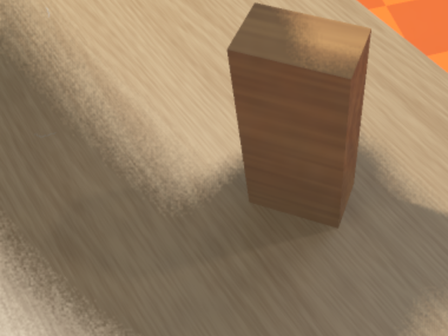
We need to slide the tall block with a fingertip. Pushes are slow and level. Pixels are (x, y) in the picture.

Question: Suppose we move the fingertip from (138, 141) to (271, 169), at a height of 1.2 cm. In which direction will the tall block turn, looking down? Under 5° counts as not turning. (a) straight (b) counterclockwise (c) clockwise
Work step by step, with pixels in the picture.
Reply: In the picture, it goes mostly right.
The center of mass is at (301, 128). Projected to the push's height, it's at (301, 175).
The push's line passes through the center of mass.
Pushing right, through the center of mass, slides it with almost no turn.
Answer: a
